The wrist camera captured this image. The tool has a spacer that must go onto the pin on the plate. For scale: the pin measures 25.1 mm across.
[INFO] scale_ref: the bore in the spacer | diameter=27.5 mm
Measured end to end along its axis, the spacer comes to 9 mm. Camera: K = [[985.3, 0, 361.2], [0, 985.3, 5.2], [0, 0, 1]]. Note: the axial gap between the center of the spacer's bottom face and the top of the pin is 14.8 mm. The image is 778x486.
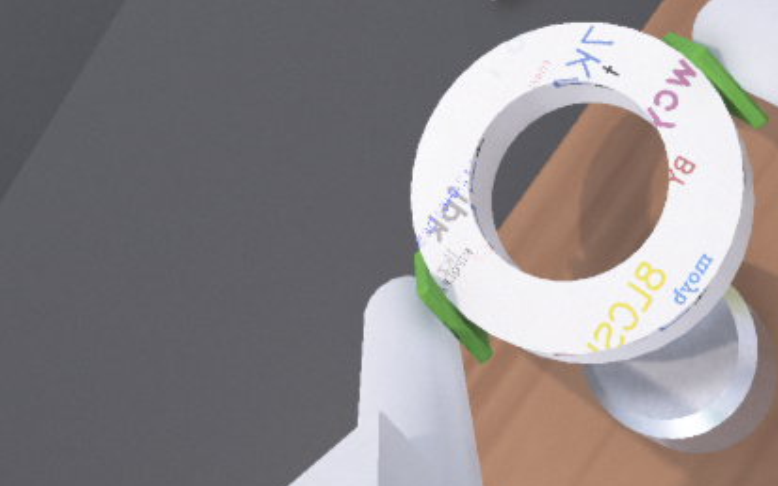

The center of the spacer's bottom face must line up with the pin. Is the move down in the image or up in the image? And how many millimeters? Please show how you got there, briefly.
Leading end at (583, 194), pin at (660, 339)
Gap along the axis ≈ 14.8 mm
Pushed straight on, it lands at (617, 227)
Its miss has a component of 117.1 px up in the image
Scale that way ≈ 6.87 px/mm
Offset = 117.1 / 6.87 = 17.0 mm
=> down, 17.0 mm
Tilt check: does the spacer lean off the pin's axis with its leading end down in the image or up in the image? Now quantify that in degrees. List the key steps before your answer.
Leading end at (583, 194)
10 mm back along its center line: (561, 174)
If it were straight, that would be at (557, 169)
The difference has a component of 5.5 px down in the image
At about 7.03 px/mm, that's 5.5 / 7.03 = 0.8 mm
Its rear end leans asin(0.8 / 10) = 5° that way, so its leading end points up in the image
=> up, 5°
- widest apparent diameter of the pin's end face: 156 px
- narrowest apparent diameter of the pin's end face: 149 px
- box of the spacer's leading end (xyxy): [436, 47, 753, 363]
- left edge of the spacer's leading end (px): (437, 222)
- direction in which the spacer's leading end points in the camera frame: [0.47, 0.42, 0.78]
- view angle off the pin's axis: 20°
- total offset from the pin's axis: 17.4 mm
